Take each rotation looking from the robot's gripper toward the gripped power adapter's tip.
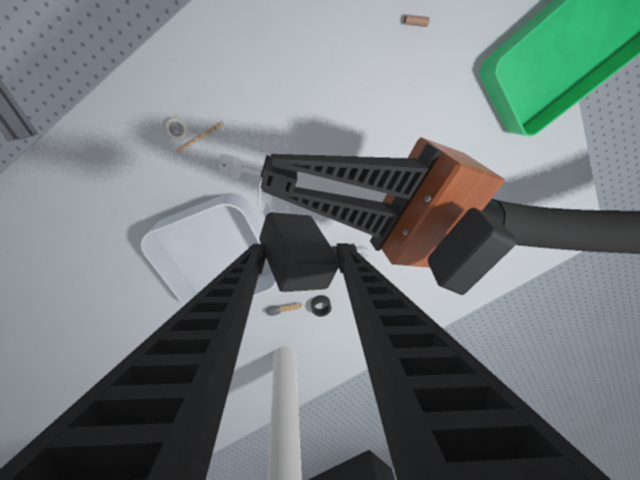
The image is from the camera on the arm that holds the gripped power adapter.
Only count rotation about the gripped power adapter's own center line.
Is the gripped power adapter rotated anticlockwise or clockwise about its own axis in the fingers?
clockwise

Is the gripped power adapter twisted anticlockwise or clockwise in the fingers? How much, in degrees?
19° clockwise
